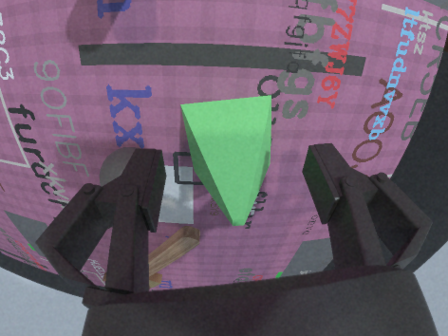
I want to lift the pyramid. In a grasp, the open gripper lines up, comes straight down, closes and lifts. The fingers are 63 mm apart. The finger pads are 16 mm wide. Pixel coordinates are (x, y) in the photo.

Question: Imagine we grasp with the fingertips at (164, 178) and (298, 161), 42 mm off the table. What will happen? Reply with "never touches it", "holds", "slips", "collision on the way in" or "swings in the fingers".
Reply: holds
